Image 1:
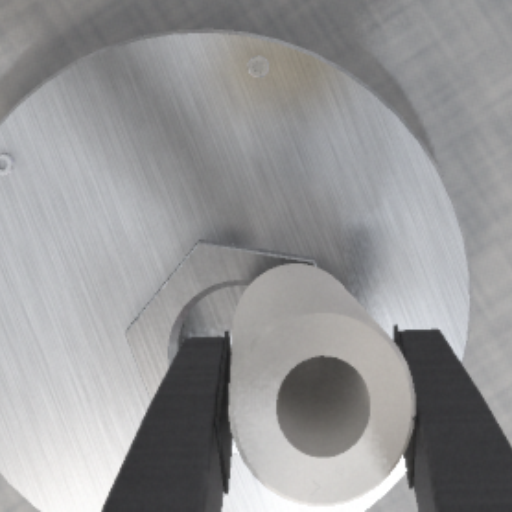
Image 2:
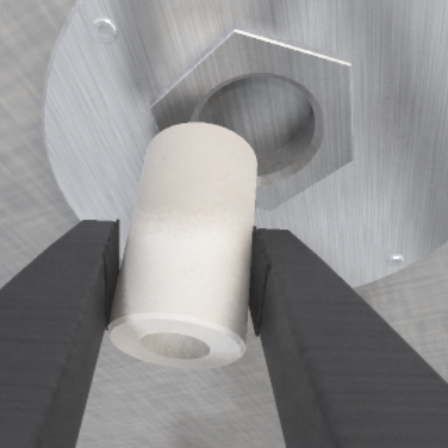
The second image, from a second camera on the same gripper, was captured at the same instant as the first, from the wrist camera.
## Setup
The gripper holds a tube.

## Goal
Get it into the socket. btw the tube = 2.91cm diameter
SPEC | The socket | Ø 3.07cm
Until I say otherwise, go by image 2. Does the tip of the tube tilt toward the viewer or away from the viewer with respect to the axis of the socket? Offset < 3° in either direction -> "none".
toward
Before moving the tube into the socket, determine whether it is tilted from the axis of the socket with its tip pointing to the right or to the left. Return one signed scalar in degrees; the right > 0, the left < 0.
+5
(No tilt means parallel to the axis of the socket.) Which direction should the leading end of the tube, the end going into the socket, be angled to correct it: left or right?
left
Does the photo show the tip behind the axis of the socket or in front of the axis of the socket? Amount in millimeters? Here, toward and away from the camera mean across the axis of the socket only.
5.2 mm behind
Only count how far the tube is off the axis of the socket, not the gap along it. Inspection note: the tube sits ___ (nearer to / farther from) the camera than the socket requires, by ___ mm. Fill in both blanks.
Farther from, 5.2 mm
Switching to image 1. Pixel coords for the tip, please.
[295, 328]
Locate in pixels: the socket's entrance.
[240, 352]
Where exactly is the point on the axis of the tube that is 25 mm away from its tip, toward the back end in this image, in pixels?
[306, 359]
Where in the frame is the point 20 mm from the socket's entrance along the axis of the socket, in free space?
[234, 396]
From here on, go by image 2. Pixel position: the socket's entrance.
[255, 135]
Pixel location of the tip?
[201, 164]
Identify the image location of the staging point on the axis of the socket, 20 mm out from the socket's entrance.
[259, 187]
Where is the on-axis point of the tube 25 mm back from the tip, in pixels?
[189, 244]
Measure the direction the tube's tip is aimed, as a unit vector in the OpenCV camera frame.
[0.11, -0.84, 0.52]
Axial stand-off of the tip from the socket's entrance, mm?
4.6 mm
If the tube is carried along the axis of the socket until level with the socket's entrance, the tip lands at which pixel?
[201, 153]
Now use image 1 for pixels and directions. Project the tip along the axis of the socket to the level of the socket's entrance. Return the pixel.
[295, 320]
